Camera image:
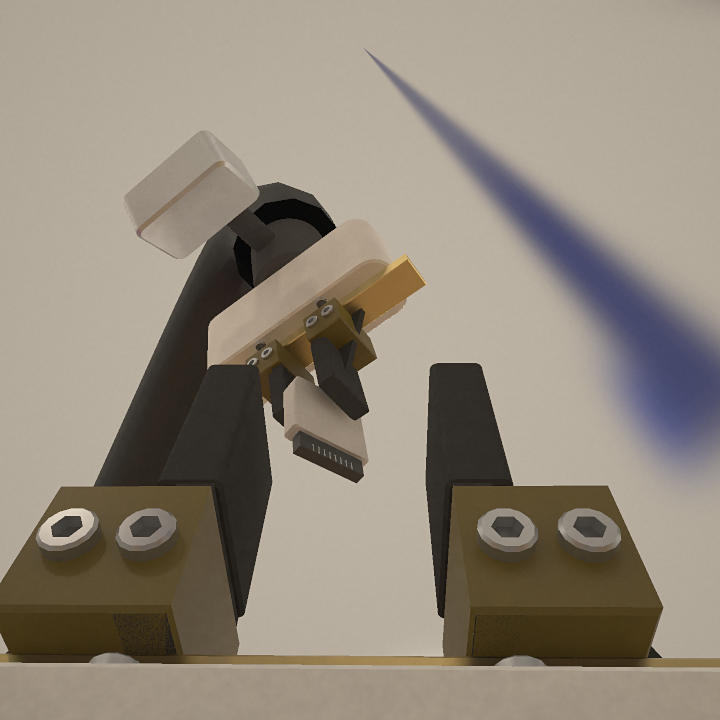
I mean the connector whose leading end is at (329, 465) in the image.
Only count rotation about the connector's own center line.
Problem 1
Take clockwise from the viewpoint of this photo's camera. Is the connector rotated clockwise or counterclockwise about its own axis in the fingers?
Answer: Counterclockwise
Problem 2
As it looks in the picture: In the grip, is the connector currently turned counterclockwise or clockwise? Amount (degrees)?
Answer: 18 deg counterclockwise
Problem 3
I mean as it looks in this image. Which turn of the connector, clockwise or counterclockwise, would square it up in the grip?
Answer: Clockwise
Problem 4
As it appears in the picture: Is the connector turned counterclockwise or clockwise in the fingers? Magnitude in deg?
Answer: 18 deg counterclockwise
